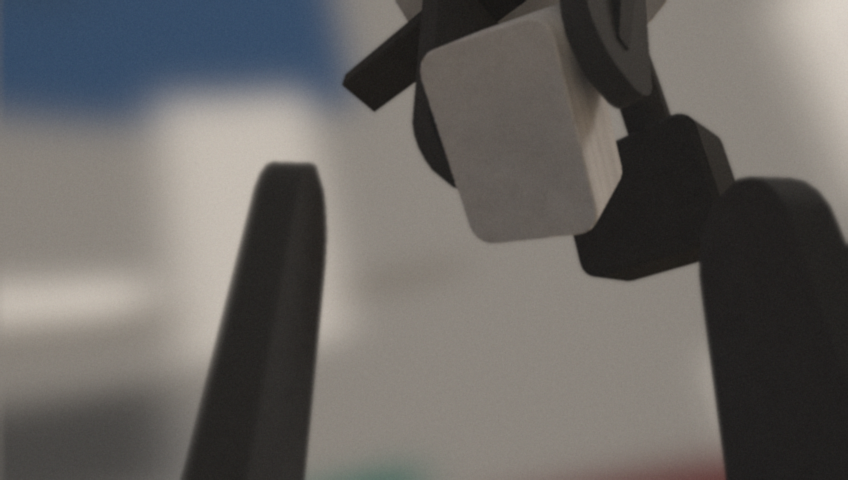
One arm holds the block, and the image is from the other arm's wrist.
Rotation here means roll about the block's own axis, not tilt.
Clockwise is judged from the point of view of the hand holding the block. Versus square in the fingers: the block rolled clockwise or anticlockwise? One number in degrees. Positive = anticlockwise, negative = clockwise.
15.8
